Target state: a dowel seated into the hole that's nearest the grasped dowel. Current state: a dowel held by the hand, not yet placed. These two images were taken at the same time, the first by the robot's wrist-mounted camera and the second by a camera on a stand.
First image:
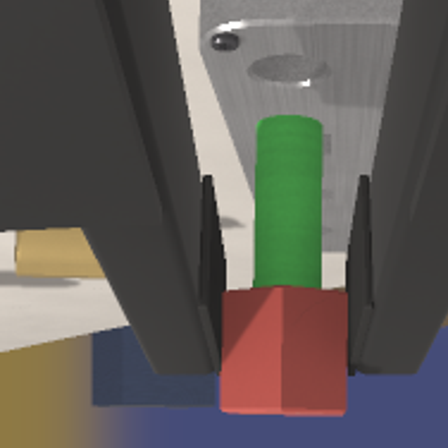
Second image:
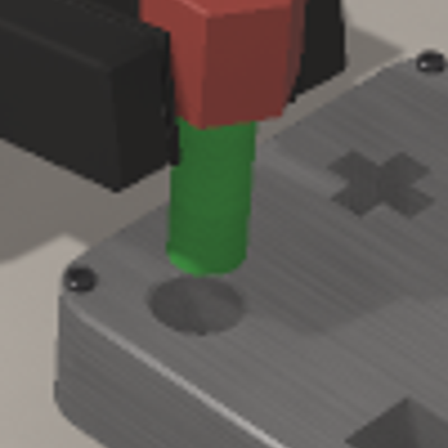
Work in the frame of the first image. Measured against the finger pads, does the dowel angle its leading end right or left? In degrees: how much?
0.8° right
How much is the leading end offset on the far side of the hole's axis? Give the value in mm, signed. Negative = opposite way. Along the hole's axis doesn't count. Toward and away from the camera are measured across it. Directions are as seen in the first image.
1.0
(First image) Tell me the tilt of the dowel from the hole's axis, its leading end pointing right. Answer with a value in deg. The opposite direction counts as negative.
0.8
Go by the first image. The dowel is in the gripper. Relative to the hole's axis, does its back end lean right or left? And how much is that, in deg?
0.8° left
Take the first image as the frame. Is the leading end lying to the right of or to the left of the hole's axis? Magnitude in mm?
0.0 mm
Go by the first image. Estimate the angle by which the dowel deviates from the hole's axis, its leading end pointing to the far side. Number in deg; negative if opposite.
0.1
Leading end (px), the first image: [289, 126]
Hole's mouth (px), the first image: [289, 71]
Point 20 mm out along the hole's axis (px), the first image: [289, 170]
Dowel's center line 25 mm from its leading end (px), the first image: [287, 254]
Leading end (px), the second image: [206, 250]
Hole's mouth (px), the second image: [197, 301]
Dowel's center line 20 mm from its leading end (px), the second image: [213, 148]
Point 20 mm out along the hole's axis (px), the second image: [206, 201]
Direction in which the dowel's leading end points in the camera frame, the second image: [-0.03, 0.75, 0.66]
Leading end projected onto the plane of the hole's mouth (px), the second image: [202, 304]
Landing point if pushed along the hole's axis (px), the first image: [289, 73]
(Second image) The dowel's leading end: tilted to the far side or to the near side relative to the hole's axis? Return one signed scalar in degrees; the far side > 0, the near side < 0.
0.6
